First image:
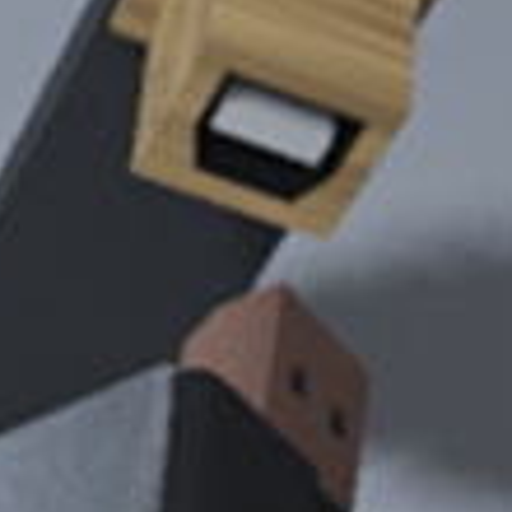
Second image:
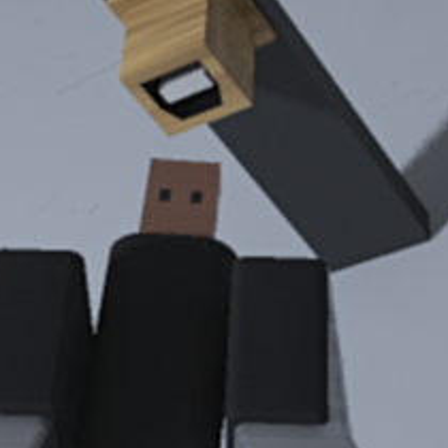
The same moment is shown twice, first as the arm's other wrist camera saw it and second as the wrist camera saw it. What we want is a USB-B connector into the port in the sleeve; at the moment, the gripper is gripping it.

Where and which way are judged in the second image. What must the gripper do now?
Swing the USB-B connector's rear end 3° right, pivoting on its tip. Roll it 31° counterclockwise, as seen from its rear end. Shift the USB-B connector 1.0 mm left and 0.7 mm to the far side. Then guide it straight in.
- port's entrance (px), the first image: (270, 142)
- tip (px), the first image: (272, 348)
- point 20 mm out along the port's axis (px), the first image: (243, 408)
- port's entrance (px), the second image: (185, 92)
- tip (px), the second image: (186, 180)
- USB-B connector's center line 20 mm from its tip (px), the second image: (166, 319)
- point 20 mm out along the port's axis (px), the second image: (175, 214)
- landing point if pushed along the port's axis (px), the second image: (194, 89)
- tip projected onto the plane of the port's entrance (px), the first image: (291, 149)
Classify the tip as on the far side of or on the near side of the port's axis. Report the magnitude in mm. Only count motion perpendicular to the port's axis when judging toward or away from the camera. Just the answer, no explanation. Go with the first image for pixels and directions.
0.4 mm to the far side
